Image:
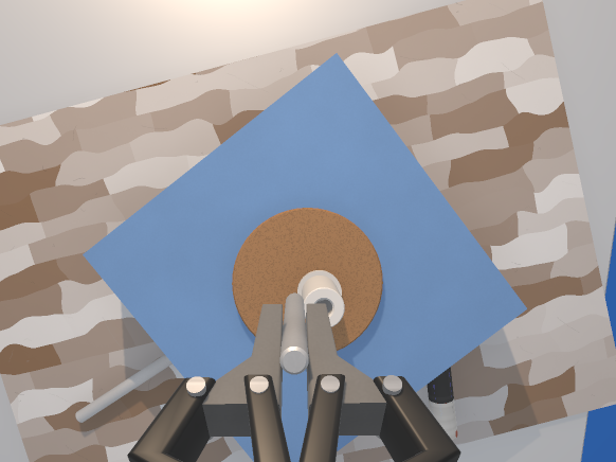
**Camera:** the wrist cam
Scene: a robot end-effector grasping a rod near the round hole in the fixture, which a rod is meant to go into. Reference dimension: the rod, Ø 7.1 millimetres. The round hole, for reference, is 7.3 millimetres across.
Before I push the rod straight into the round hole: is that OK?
Not yet. Shift the rod 12 mm to the right and 4 mm toward the bottom of the picture. Then push it straight in.
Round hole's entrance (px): (323, 308)
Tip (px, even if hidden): (294, 301)
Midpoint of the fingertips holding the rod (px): (294, 321)
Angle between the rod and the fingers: 34°
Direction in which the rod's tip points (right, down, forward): [-0.01, -0.08, 1.00]
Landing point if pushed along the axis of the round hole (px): (294, 297)
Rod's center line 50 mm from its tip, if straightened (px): (295, 340)
